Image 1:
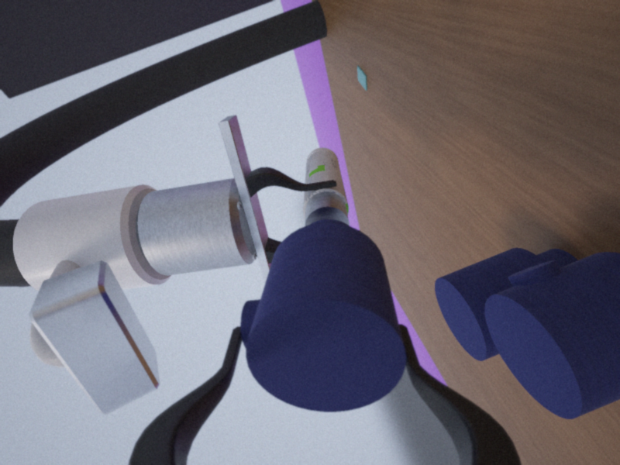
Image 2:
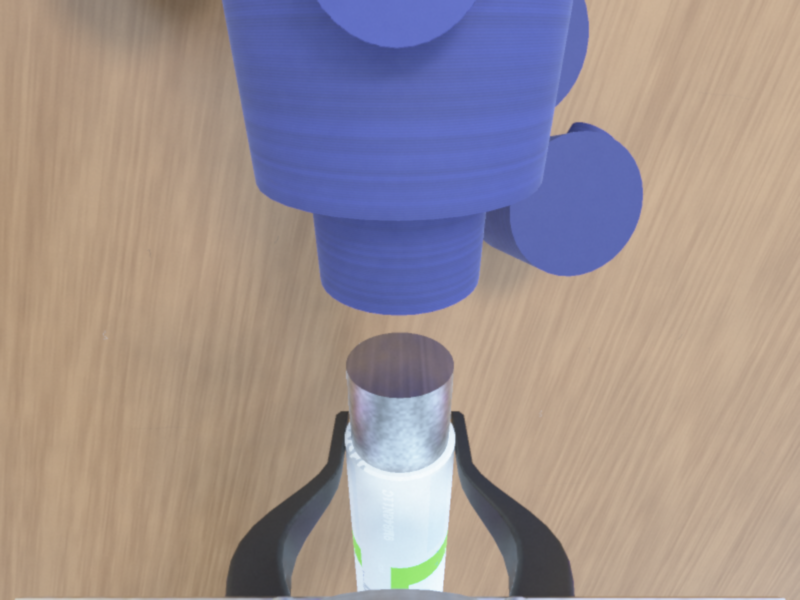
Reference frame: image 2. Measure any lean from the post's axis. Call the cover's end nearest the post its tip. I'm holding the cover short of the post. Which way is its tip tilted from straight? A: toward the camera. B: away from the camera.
B
